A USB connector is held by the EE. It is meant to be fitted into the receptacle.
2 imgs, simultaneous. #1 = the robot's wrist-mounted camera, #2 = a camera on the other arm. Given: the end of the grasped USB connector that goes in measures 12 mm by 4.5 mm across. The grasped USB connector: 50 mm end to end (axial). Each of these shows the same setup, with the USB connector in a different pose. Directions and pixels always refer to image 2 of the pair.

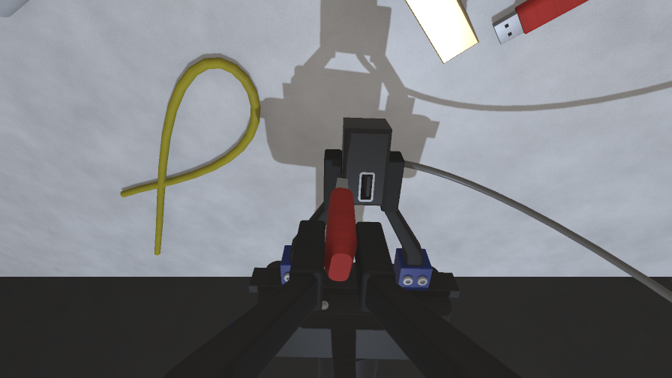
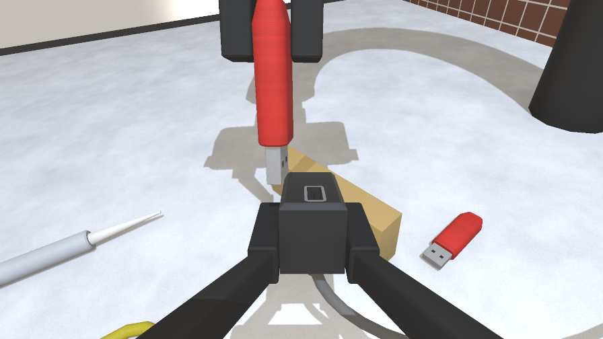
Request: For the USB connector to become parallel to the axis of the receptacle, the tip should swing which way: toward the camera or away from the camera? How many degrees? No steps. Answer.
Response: toward, 3°
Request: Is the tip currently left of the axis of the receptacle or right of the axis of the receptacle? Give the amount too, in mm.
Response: left, 11.6 mm
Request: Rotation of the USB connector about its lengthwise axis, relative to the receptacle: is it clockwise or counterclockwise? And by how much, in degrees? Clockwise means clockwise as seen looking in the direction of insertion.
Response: clockwise, 8°
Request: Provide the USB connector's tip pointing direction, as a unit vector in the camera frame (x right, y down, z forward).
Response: [0.01, 0.95, 0.31]
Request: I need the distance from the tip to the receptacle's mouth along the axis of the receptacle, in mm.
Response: 4.9 mm

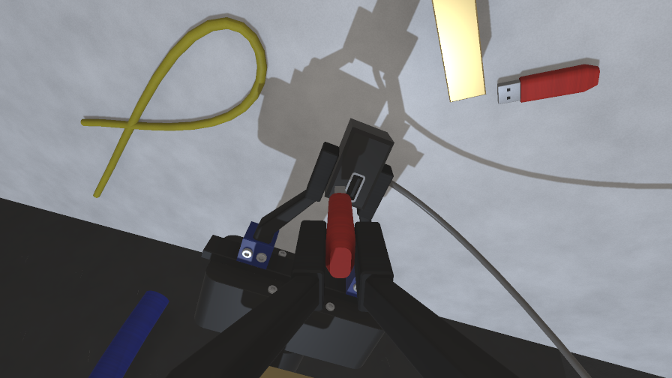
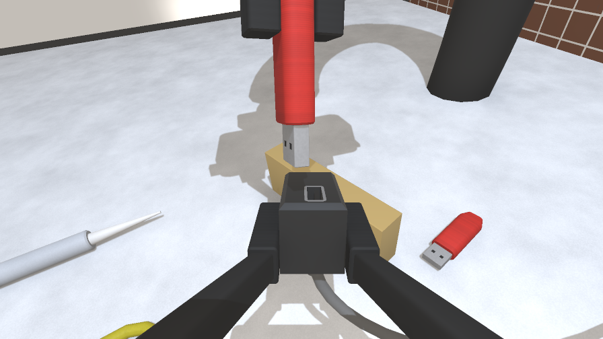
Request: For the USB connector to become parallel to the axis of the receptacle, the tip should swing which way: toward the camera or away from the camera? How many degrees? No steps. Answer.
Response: away, 2°
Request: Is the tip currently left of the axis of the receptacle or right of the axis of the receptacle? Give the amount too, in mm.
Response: left, 5.9 mm
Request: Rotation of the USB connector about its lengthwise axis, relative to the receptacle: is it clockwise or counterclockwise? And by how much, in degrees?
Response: counterclockwise, 19°
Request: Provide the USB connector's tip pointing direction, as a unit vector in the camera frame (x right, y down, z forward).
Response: [0.02, 0.97, 0.24]
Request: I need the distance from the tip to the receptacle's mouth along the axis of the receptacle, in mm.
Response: 10.8 mm

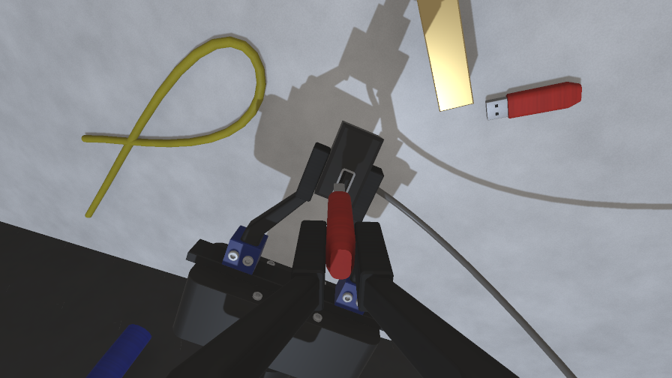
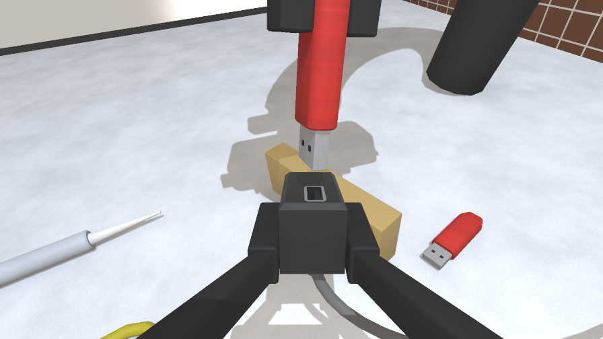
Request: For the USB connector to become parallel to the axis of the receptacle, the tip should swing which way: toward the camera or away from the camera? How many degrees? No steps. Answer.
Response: toward, 7°
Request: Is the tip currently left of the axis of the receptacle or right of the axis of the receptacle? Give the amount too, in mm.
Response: left, 0.9 mm
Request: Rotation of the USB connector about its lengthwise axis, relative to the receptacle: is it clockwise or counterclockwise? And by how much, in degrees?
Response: counterclockwise, 21°
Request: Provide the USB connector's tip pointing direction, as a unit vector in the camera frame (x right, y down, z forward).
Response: [-0.06, 0.92, 0.39]
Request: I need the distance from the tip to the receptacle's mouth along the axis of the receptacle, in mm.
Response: 10.8 mm

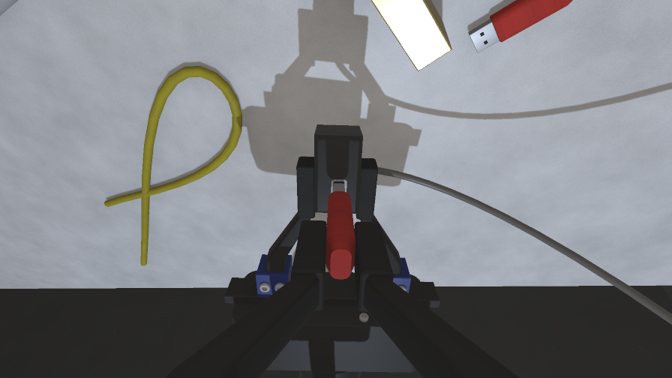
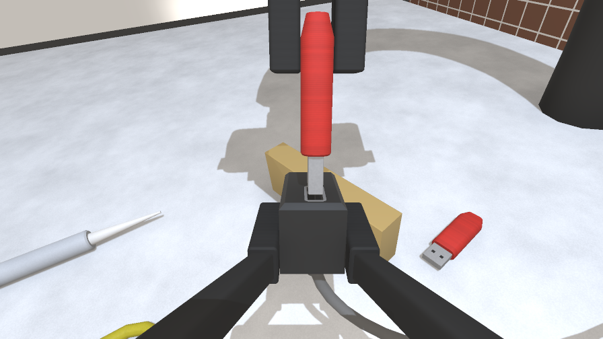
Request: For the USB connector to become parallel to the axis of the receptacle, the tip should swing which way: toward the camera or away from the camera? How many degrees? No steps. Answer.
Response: 0°
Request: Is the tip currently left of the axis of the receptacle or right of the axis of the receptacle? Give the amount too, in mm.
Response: 0.0 mm
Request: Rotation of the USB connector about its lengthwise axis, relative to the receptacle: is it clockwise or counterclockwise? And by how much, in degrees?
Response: 0°
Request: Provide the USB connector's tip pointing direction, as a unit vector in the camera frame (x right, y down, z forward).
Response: [0.00, 0.96, 0.27]
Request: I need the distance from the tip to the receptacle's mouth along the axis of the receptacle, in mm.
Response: 1.6 mm

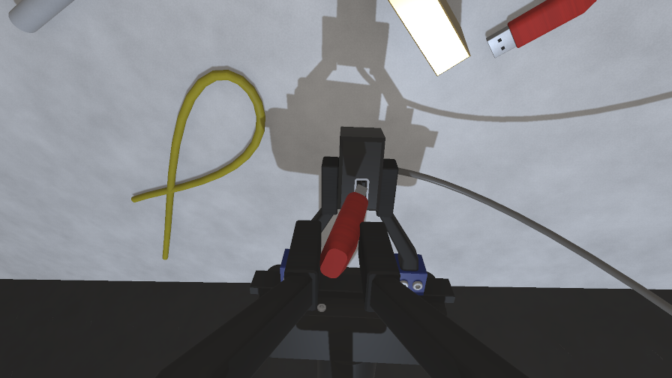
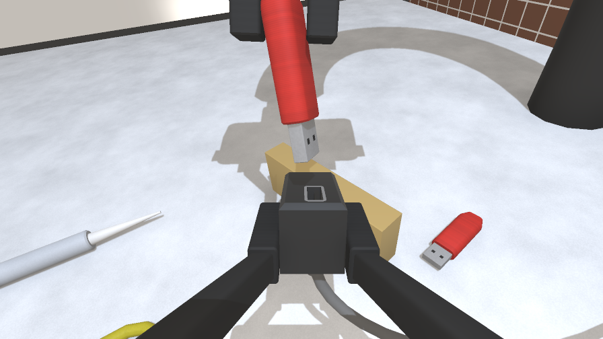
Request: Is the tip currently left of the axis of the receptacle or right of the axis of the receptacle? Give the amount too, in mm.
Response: left, 2.4 mm
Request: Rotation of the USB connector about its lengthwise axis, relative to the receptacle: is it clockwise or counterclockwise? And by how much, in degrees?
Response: clockwise, 21°
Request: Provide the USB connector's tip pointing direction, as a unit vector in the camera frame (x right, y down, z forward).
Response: [0.17, 0.95, 0.26]
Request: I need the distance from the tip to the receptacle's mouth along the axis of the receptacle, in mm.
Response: 11.2 mm

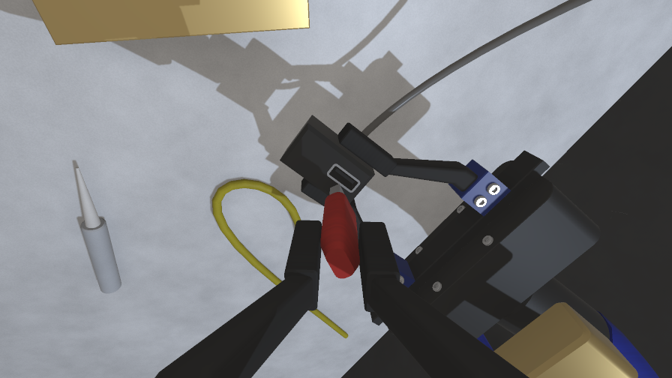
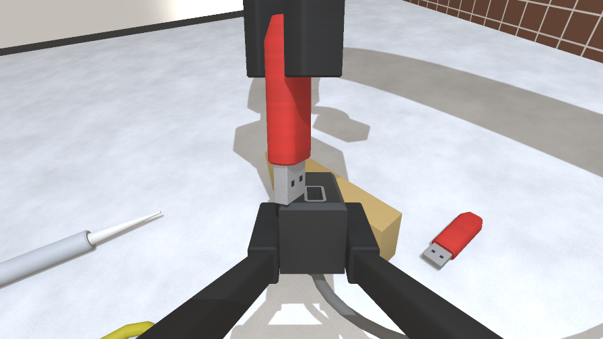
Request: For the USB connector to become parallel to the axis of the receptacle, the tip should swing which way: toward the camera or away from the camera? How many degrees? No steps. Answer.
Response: 0°
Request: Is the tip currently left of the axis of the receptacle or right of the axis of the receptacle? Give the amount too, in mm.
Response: left, 7.5 mm
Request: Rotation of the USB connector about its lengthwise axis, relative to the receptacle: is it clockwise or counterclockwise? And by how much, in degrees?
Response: clockwise, 26°
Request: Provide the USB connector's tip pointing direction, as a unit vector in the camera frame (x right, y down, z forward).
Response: [0.00, 0.96, 0.27]
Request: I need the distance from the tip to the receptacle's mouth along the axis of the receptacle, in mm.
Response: 0.2 mm
